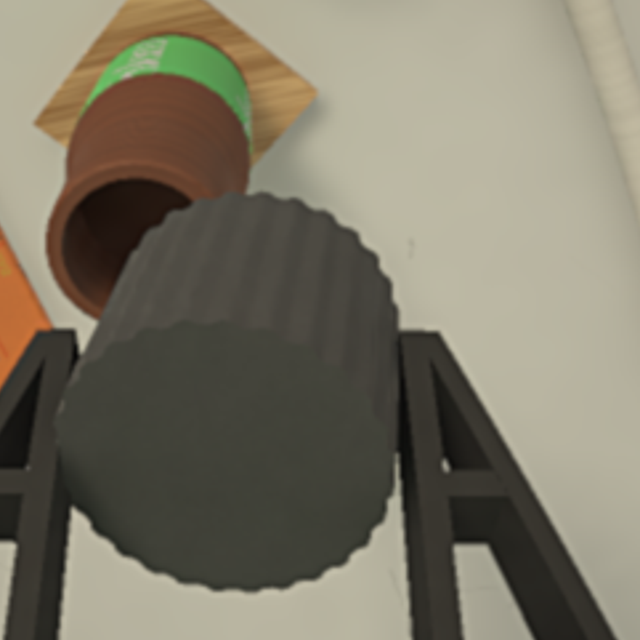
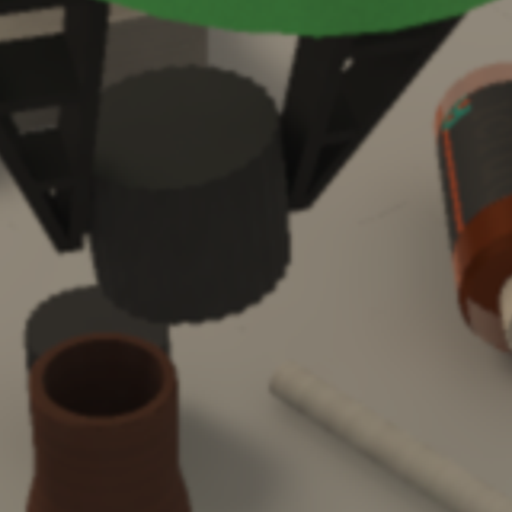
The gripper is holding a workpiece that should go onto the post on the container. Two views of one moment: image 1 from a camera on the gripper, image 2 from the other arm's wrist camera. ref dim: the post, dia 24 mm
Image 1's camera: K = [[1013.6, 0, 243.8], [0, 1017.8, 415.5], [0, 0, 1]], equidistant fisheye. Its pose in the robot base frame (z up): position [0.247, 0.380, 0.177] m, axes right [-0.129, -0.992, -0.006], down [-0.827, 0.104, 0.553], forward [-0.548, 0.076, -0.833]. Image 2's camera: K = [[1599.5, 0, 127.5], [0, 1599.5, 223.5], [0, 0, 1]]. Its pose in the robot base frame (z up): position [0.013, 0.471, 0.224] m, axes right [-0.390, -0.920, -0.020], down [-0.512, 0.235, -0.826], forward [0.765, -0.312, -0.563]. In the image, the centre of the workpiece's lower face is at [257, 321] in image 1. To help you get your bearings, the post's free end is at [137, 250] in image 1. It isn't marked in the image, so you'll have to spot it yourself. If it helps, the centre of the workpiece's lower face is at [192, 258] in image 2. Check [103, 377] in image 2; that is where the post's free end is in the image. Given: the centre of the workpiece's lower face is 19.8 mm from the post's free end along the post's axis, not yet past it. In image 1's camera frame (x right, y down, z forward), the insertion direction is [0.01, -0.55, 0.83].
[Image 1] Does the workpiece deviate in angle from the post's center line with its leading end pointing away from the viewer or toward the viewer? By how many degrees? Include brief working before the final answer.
If it were straight, the workpiece would be seen about 28° from end-on
It's seen about 32° from end-on
Its back end leans 32 - 28 = 4° away from the viewer, so its leading end points toward the viewer
Final answer: 4° toward
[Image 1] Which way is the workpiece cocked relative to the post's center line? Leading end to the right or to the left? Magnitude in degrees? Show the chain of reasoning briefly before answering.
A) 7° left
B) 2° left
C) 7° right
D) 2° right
Leading end at [257, 321]
20 mm back along its center line: [229, 433]
If it were straight, that would be at [258, 425]
The difference has a component of 26.9 px to the left
At about 10.88 px/mm, that's 26.9 / 10.88 = 2.5 mm
Its back end leans asin(2.5 / 20) = 7° that way, so its leading end points to the right
Final answer: C
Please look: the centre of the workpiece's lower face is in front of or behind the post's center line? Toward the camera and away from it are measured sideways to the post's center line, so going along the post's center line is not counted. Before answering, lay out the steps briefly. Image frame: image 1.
Image 1: leading end at [257, 321], post at [137, 250]
Image 2: leading end at [192, 258], post at [103, 377]
Let g be the gap along the axis, d the offset away from image 1's camera, and s the offset to the right in image 1
s ≈ 14.8 mm
In image 1 it looks 4.4 mm out along the axis: 0.42 g + 0.9 d - 0.12 s = 4.4
In image 2 it looks 17.8 mm out along the axis: 0.77 g - 0.64 d + 0.07 s = 17.8
Solving: g = 19.8 mm, d = -2.4 mm
Final answer: In front
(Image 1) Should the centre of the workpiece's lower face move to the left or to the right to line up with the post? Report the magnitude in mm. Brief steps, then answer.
Leading end at [257, 321], post at [137, 250]
Gap along the axis ≈ 19.8 mm
Pushed straight on, it lands at [256, 246]
Its miss has a component of 117.9 px to the right
Scale that way ≈ 7.96 px/mm
Offset = 117.9 / 7.96 = 14.8 mm
Final answer: 14.8 mm left
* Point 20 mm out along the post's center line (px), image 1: [119, 326]
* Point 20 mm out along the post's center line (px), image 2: [99, 275]
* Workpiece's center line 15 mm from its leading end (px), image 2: [181, 181]
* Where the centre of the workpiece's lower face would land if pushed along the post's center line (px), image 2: [192, 357]
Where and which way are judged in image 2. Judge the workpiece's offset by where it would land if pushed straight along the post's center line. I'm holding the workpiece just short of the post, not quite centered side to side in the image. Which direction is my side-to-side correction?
Leftward.
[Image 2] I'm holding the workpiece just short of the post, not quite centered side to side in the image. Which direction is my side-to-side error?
Rightward.
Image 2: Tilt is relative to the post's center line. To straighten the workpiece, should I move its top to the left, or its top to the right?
Top to the right
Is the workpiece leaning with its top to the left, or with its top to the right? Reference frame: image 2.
Top to the left
